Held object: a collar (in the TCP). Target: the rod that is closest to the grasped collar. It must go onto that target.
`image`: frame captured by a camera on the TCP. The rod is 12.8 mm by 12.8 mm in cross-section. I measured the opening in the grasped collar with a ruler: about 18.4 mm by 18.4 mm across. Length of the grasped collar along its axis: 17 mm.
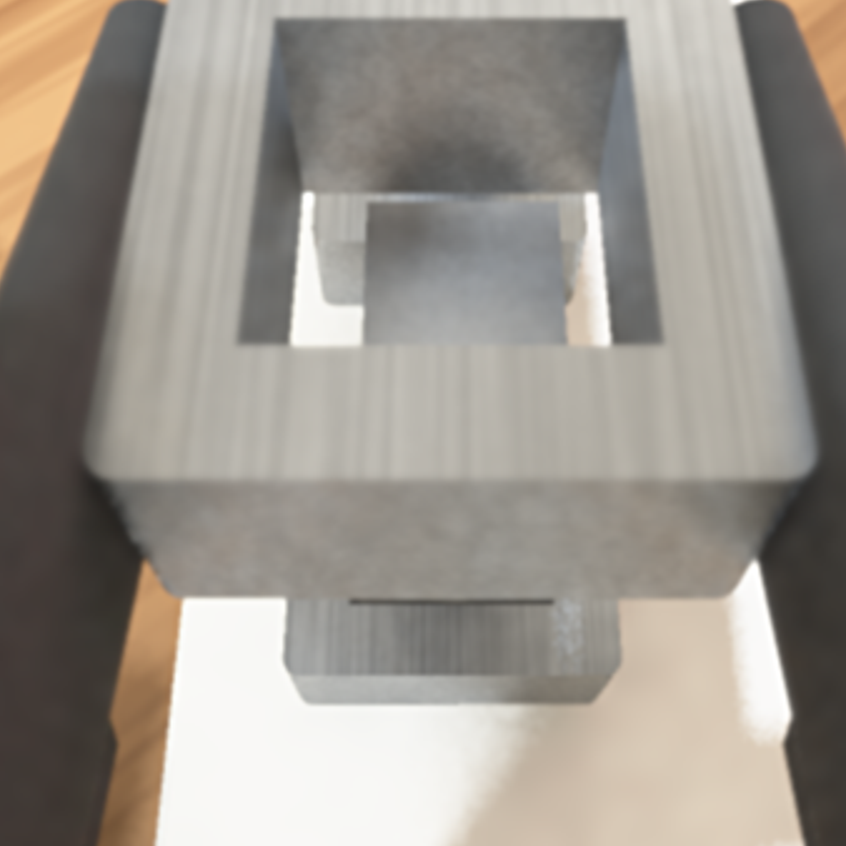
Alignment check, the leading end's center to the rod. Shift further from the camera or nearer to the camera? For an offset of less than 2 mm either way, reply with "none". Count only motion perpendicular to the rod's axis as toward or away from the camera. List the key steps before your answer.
Leading end at [450, 328], rod at [464, 291]
Gap along the axis ≈ 5.2 mm
Pushed straight on, it lands at [449, 362]
Its miss has a component of 71.8 px nearer to the camera
Scale that way ≈ 15.11 px/mm
Offset = 71.8 / 15.11 = 4.8 mm
Final answer: further
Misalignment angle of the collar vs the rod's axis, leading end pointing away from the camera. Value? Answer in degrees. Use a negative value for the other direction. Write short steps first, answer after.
Leading end at [450, 328]
10 mm back along its center line: [450, 241]
If it were straight, that would be at [453, 251]
The difference has a component of 10.0 px further from the camera
At about 17.56 px/mm, that's 10.0 / 17.56 = 0.6 mm
Its top leans asin(0.6 / 10) = 3° that way, so its leading end points nearer to the camera
Final answer: -3
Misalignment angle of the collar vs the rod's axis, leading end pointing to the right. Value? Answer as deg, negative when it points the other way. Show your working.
Leading end at [450, 328]
10 mm back along its center line: [450, 241]
If it were straight, that would be at [453, 251]
The difference has a component of 3.9 px to the left
At about 19.29 px/mm, that's 3.9 / 19.29 = 0.2 mm
Its top leans asin(0.2 / 10) = 1° that way, so its leading end points to the right
Final answer: +1
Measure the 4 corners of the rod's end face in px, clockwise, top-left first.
[366, 201], [558, 202], [571, 389], [359, 389]
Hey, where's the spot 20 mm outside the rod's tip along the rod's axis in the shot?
[474, 125]
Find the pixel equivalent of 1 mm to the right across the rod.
15.7
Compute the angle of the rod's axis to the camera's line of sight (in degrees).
24 degrees
